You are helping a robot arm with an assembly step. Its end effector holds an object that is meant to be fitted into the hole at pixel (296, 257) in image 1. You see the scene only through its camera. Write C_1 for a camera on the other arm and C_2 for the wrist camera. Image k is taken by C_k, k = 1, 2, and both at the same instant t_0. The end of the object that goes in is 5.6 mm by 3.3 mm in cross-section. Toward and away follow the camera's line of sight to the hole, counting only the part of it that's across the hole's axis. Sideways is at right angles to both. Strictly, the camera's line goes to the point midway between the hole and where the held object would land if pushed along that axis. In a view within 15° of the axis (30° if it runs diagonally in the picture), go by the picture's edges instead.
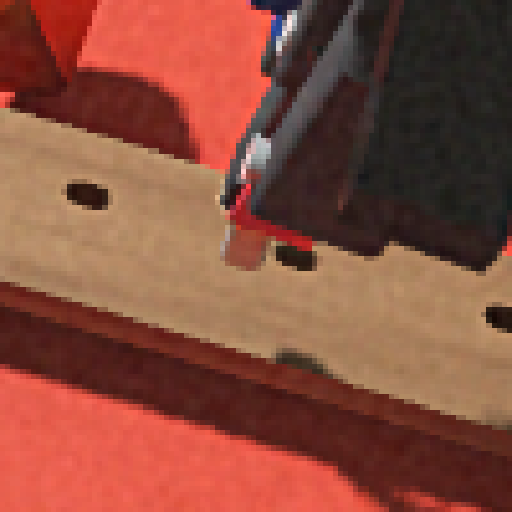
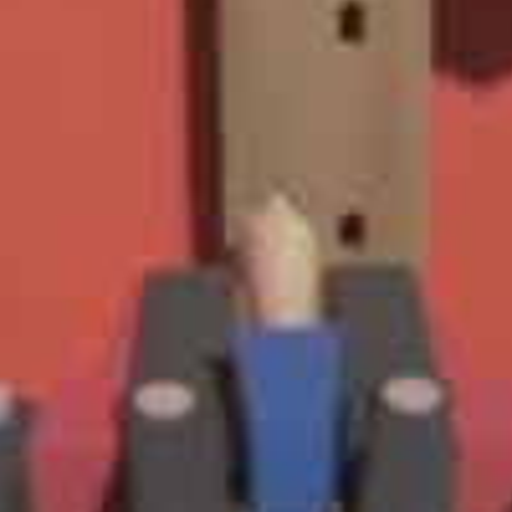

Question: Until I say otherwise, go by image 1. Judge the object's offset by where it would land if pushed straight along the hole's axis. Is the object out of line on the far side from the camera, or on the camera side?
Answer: On the camera side, 12.5 mm.
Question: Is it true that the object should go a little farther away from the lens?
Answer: Yes
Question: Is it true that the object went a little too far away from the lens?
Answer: No
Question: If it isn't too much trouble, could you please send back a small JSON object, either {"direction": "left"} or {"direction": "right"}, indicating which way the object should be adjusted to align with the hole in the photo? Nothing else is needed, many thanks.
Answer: {"direction": "right"}
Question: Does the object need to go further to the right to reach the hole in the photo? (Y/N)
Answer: Y
